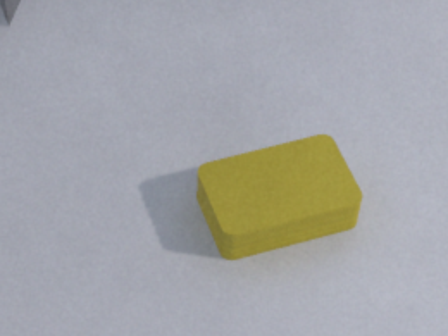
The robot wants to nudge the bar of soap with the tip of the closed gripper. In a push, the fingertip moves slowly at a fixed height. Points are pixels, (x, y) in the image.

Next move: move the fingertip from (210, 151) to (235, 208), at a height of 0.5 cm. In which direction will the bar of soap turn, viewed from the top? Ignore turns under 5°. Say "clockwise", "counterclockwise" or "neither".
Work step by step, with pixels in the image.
In the image, it goes mostly down.
The center of mass is at (277, 196). Projected to the push's height, it's at (276, 203).
The push's line passes left of the center of mass.
Pushing down, left of the center of mass, turns it counterclockwise.
Answer: counterclockwise
